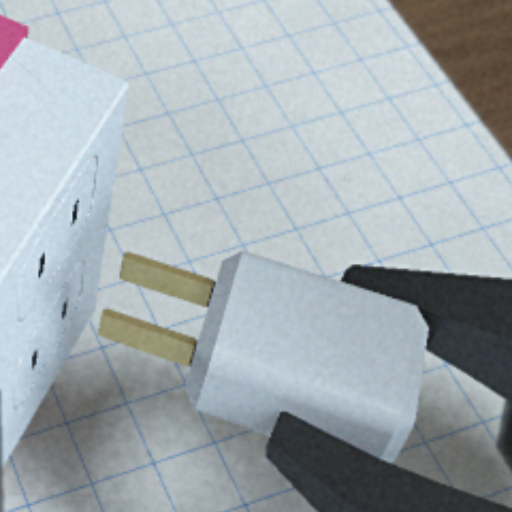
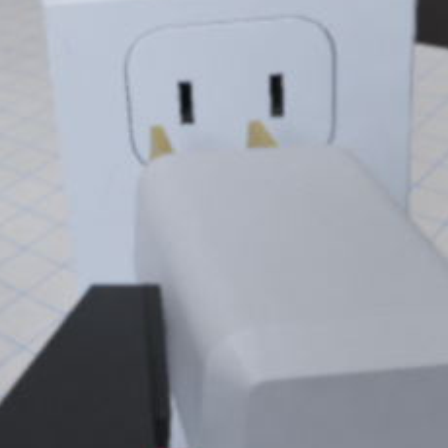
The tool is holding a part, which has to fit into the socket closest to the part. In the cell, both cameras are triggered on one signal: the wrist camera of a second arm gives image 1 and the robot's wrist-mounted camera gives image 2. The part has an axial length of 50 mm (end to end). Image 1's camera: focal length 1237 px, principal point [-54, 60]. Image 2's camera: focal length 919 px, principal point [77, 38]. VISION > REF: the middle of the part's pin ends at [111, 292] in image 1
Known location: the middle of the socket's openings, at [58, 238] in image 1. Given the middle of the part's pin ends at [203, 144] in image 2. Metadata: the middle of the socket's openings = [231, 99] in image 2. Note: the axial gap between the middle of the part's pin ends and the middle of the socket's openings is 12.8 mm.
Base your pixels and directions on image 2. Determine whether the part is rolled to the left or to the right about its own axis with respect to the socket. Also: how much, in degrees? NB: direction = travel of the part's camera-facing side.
right, 5.9°
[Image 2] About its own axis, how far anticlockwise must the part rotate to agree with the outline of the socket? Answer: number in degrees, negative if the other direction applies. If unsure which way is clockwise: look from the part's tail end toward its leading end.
5.9
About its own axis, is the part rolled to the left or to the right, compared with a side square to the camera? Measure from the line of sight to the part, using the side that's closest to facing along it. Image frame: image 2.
right
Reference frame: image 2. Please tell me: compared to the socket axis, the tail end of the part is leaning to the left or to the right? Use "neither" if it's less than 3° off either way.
right
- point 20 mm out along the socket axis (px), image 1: [162, 288]
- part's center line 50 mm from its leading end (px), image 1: [409, 392]
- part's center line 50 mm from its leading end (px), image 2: [365, 433]
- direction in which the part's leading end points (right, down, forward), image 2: [-0.12, -0.34, 0.93]
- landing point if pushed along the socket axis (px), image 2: [194, 101]
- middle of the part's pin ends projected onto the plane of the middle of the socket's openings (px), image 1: [45, 259]
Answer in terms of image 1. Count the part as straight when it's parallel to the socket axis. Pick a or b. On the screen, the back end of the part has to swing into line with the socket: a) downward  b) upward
a
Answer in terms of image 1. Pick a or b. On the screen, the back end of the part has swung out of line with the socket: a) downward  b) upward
b
